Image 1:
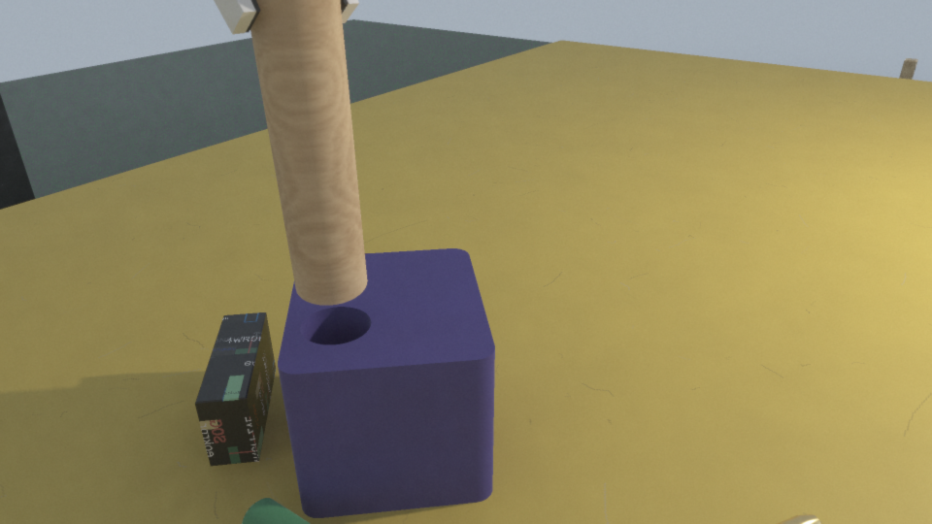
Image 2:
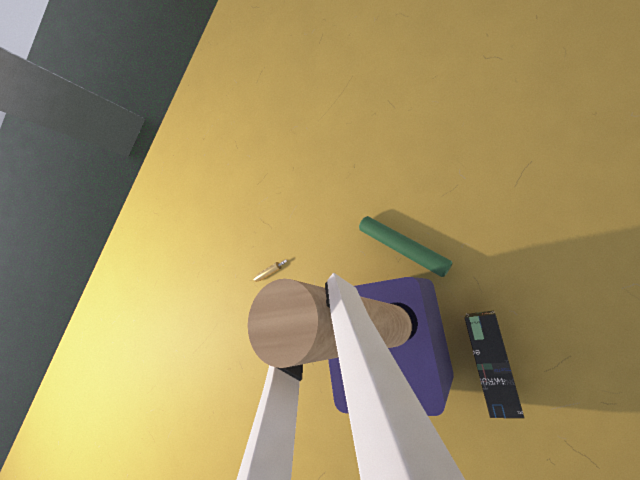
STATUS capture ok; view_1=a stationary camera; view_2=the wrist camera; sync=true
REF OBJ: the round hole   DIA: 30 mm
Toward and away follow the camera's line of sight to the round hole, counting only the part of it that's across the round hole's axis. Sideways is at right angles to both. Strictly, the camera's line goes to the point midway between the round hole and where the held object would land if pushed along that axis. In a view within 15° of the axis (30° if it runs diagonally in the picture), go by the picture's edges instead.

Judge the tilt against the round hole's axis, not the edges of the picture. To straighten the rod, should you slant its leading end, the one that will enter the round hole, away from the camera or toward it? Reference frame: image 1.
toward
